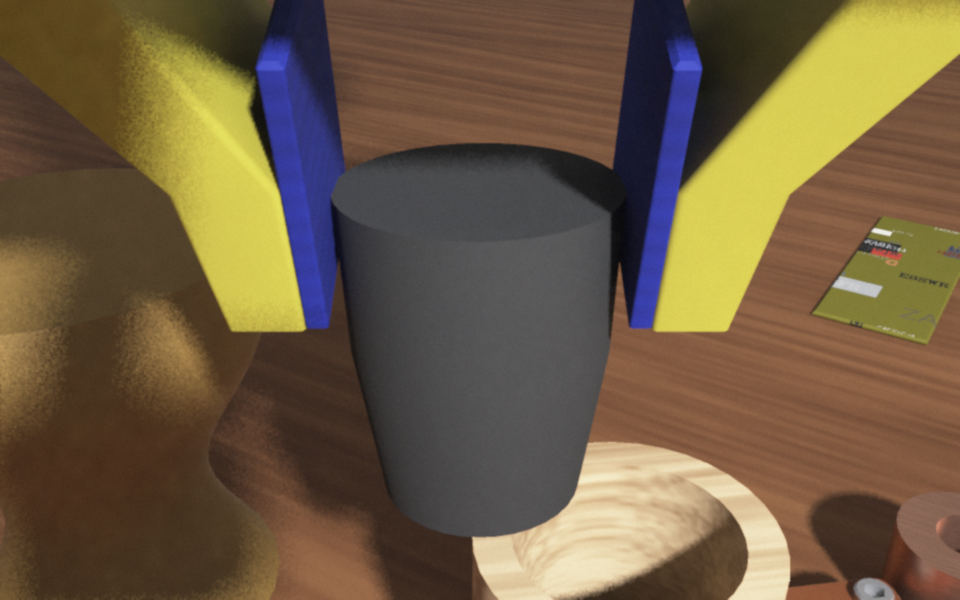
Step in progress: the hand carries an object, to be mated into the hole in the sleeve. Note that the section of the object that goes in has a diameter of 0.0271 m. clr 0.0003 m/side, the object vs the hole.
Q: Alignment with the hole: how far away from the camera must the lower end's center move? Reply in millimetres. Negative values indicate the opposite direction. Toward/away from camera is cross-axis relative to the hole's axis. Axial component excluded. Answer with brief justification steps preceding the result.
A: Lower end at (481, 474), hole at (628, 536)
Gap along the axis ≈ 9.6 mm
Pushed straight in, it lands at (481, 538)
Its miss has a component of 12.5 px toward the camera
Scale that way ≈ 5.85 px/mm
Offset = 12.5 / 5.85 = 2.1 mm
Final answer: 2.1

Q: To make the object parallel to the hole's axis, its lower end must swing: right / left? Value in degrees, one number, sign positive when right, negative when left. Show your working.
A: Lower end at (481, 474)
30 mm back along its center line: (479, 226)
If it were straight, that would be at (482, 232)
The difference has a component of 4.5 px left
At about 10.08 px/mm, that's 4.5 / 10.08 = 0.4 mm
Its tail end leans asin(0.4 / 30) = 1° that way, so its lower end points right
Final answer: -1

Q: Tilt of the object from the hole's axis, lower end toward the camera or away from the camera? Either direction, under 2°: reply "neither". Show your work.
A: If it were straight, the object would be seen about 51° from end-on
It's seen about 54° from end-on
Its tail end leans 54 - 51 = 3° away from the camera, so its lower end points toward the camera
Final answer: Toward
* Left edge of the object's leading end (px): (387, 469)
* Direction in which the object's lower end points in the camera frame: [0.01, 0.90, 0.44]
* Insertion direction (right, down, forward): [0.00, 0.88, 0.48]
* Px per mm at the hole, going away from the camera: 5.8
